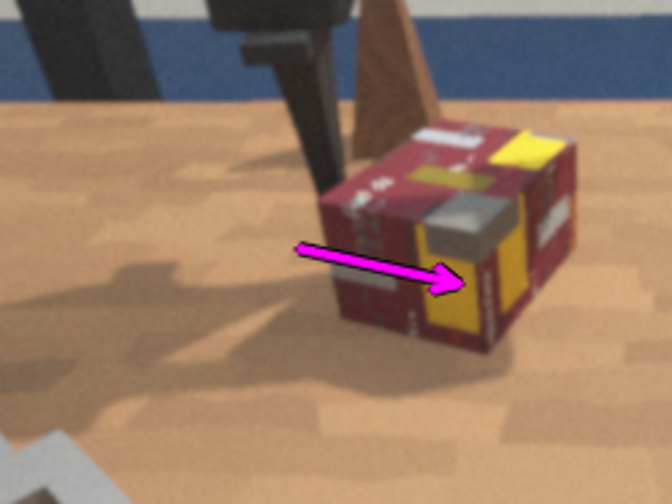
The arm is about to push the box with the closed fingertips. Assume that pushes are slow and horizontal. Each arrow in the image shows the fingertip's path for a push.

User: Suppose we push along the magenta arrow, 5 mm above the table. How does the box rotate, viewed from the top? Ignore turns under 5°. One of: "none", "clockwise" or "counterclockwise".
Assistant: counterclockwise
